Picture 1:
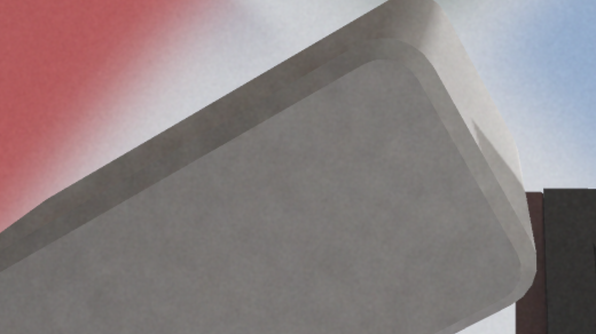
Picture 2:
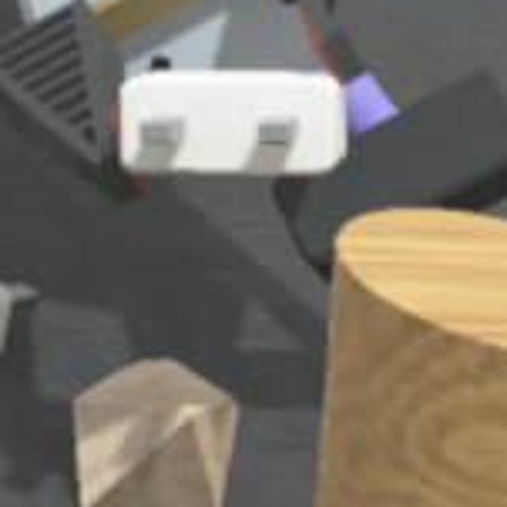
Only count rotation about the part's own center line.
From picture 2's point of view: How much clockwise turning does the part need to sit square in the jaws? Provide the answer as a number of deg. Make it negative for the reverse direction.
-28
